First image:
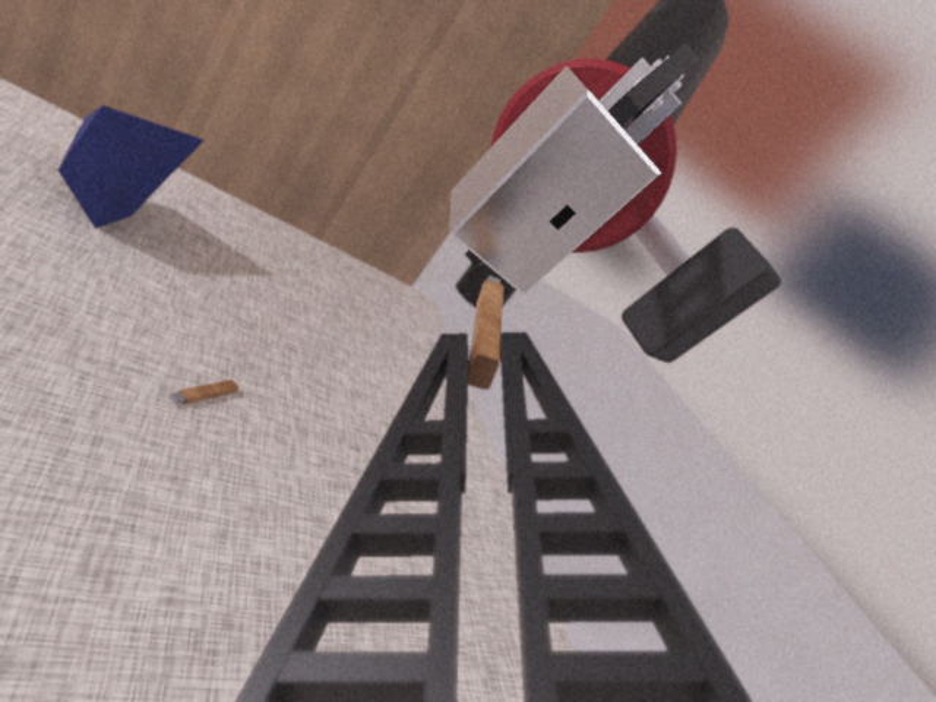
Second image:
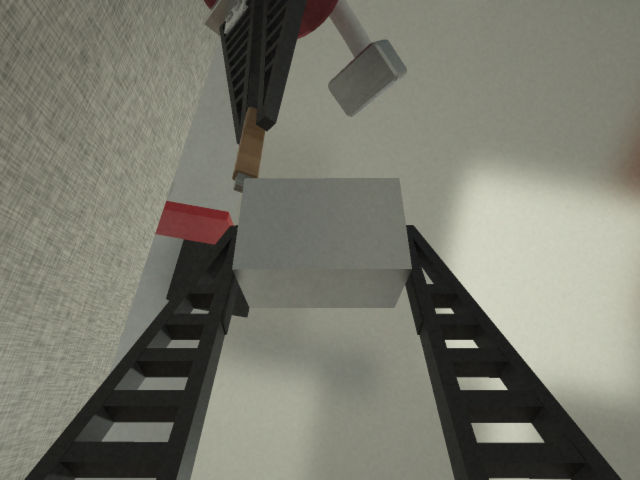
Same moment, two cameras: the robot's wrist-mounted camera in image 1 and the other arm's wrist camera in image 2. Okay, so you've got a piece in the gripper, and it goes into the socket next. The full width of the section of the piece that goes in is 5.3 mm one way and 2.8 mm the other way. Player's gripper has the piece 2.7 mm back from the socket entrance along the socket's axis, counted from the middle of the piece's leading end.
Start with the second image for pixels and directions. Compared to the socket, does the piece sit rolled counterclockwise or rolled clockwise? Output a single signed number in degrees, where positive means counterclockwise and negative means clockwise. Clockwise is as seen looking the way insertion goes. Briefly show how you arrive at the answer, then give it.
Across its tip, its midline runs from (234, 186) to (251, 192)
Matched to the socket, that would run from (234, 189) to (251, 189)
So it's rolled about 26° counterclockwise
So: 26

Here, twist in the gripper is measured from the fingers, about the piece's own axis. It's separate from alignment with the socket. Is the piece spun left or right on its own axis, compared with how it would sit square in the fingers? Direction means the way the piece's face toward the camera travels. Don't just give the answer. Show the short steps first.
Across its tip, its midline runs from (234, 186) to (251, 192)
Square in the fingers, that would run from (235, 185) to (250, 194)
So it's rolled about 18° left
So: Left

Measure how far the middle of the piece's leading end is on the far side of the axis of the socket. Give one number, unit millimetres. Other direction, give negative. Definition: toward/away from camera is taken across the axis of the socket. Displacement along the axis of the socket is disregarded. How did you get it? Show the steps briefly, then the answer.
The second image: tip at (242, 189), socket at (320, 195)
The first image: tip at (491, 286), socket at (562, 217)
Let g be the gap along the axis, d the offset away from the second image's camera, and s the offset to the right in the second image
s ≈ -23.0 mm
In the second image it looks 1.7 mm out along the axis: 0.79 g - 0.61 d - 0.08 s = 1.7
In the first image it looks -21.8 mm across the axis (right is positive): -0.51 d + 0.86 s = -21.8
Solving: g = 2.9 mm, d = 4.0 mm
So: 4.0

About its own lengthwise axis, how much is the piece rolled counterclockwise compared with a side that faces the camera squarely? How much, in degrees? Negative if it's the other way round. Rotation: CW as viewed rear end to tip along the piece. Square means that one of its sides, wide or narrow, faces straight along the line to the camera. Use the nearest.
9

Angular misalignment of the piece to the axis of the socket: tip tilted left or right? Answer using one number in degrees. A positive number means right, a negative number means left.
-1

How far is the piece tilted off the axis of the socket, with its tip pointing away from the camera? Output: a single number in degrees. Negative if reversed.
-7
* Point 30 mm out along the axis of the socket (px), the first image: (586, 280)
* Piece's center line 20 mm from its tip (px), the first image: (487, 325)
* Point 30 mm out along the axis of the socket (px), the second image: (320, 124)
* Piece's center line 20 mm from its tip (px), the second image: (250, 147)
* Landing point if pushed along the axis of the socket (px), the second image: (241, 196)
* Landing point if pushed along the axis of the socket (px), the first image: (490, 281)
